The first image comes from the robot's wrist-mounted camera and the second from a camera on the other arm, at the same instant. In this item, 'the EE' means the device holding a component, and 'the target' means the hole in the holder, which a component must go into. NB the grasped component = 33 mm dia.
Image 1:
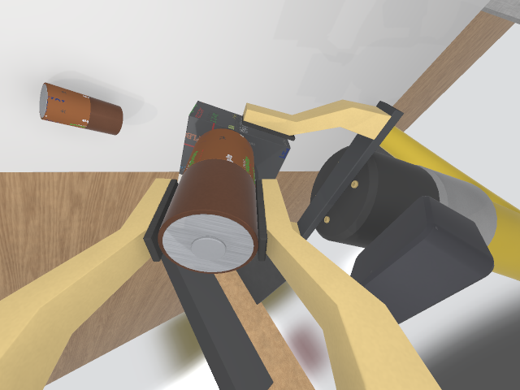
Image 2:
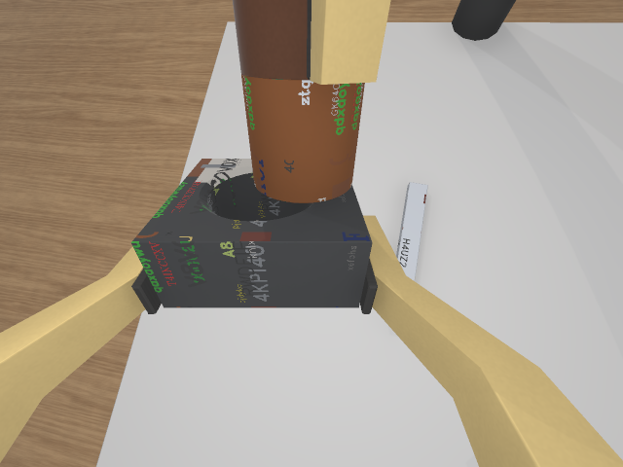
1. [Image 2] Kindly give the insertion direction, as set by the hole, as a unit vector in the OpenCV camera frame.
[0.00, 0.80, 0.60]
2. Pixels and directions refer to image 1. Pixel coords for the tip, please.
[223, 157]
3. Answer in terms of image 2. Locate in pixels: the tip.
[303, 179]
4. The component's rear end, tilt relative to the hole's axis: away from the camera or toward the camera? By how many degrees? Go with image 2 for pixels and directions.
0°
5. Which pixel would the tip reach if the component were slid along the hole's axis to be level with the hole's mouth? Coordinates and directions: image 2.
[303, 181]
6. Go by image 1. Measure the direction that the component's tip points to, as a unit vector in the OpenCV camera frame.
[-0.02, -0.62, 0.78]
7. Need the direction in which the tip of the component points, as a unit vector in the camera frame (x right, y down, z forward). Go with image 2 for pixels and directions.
[0.00, 0.80, 0.60]
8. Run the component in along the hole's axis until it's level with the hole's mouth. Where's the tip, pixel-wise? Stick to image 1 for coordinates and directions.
[224, 156]
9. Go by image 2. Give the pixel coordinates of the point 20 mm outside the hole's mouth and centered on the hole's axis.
[255, 123]
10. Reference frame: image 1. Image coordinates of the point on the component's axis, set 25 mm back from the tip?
[219, 183]
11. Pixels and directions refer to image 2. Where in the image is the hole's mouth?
[261, 187]
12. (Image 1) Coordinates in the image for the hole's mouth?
[225, 178]
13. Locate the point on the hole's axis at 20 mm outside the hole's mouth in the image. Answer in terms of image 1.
[222, 199]
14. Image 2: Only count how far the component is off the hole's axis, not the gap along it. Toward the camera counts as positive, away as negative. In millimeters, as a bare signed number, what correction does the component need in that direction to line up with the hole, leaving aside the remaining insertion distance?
3.5
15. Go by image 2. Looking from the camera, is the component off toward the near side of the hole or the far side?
Far side
